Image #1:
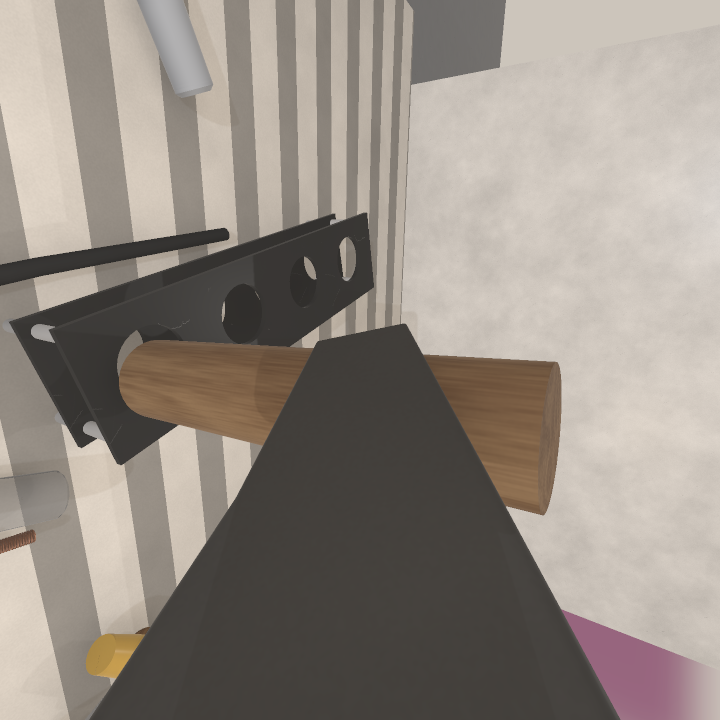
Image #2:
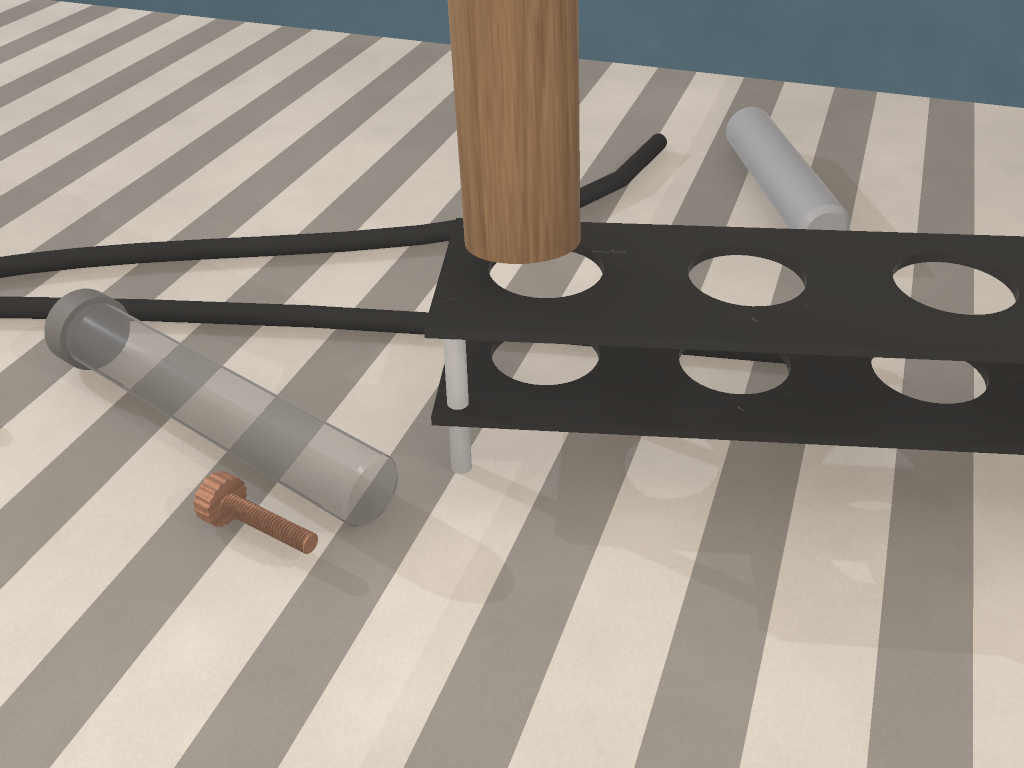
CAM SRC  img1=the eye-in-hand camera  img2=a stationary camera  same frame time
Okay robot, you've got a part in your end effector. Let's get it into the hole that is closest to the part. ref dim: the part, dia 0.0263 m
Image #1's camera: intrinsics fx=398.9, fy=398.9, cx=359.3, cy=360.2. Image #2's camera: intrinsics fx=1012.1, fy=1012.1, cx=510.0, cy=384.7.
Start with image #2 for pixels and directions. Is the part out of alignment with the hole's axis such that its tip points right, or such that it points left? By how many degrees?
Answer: Right, 2°
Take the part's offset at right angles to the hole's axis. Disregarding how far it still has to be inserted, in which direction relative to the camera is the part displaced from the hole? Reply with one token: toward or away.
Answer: toward
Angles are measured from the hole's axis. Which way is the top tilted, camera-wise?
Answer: Away from the camera.
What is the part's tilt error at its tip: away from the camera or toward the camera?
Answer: The tip is off by 6° toward the camera.
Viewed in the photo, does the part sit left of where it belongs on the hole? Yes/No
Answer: Yes
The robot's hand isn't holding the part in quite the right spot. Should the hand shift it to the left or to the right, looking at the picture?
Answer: It should shift it to the right.
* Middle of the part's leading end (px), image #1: (159, 378)
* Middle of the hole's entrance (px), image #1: (155, 362)
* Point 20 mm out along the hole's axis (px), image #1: (193, 370)
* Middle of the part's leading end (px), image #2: (522, 240)
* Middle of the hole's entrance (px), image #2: (545, 267)
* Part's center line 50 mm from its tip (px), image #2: (513, 10)
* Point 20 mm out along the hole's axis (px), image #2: (546, 189)
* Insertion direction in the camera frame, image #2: [0.01, 0.80, 0.61]
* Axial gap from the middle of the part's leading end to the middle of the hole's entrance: 8 mm
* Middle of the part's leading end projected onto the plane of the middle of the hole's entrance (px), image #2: (522, 271)
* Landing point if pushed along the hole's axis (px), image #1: (144, 374)
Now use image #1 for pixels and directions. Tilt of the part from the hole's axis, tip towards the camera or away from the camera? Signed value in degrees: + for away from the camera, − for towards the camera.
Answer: 6
